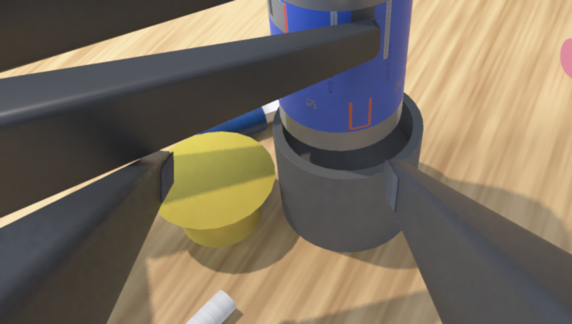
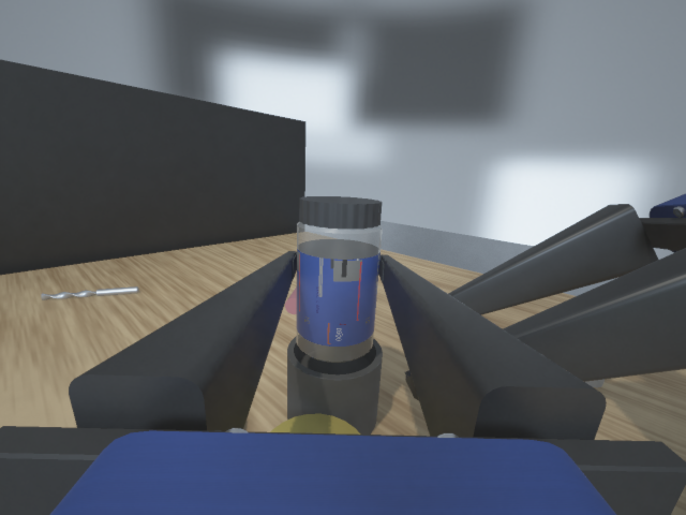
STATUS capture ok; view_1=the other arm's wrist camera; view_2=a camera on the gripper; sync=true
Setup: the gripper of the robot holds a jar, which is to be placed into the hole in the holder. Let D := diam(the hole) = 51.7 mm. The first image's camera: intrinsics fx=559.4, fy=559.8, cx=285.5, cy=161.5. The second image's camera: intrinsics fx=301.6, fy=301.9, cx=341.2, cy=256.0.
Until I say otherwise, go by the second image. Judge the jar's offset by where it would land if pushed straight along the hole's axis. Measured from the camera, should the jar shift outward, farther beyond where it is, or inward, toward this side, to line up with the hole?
Outward
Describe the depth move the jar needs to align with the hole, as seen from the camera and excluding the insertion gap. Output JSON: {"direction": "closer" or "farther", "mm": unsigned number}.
{"direction": "farther", "mm": 3}
